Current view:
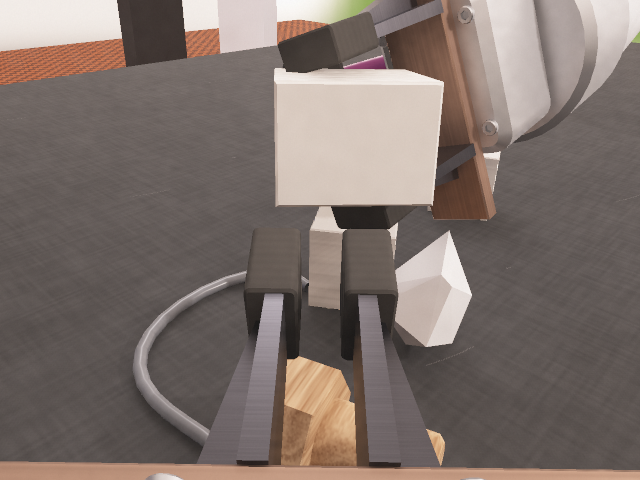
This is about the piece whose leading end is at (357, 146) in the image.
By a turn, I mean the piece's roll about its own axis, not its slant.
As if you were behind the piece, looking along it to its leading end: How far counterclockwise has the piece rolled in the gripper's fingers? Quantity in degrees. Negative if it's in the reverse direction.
19

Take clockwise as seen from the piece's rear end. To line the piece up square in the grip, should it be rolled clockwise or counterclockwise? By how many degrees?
19° clockwise

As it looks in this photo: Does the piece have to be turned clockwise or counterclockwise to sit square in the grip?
counterclockwise
